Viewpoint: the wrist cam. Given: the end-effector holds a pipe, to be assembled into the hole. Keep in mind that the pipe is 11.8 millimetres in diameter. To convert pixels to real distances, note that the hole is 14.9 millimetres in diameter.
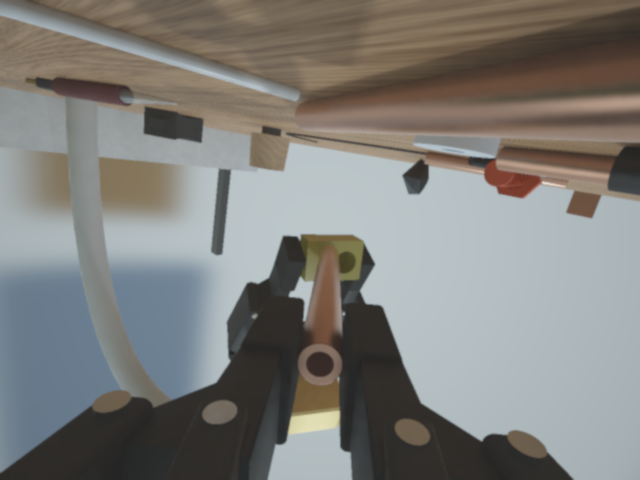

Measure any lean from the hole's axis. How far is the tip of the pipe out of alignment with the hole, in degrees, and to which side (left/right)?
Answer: 22 degrees, right
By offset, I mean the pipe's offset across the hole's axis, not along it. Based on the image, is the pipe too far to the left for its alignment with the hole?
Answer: Yes
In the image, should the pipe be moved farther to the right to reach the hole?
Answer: Yes
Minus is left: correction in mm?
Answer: 12.0 mm
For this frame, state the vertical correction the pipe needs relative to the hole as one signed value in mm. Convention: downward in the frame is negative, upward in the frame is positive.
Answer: -7.5 mm
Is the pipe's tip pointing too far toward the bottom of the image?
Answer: Yes
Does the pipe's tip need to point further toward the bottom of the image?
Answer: No
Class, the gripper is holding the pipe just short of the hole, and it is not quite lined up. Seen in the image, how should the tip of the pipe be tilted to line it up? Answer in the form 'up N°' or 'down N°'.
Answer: up 5°
